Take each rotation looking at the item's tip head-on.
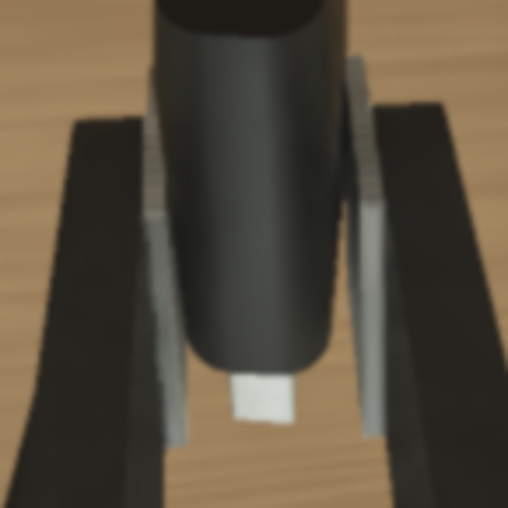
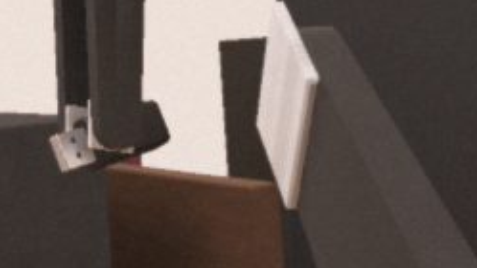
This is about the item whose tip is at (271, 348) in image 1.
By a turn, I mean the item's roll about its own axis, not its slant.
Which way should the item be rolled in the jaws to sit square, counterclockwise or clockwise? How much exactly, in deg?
Clockwise, 8°
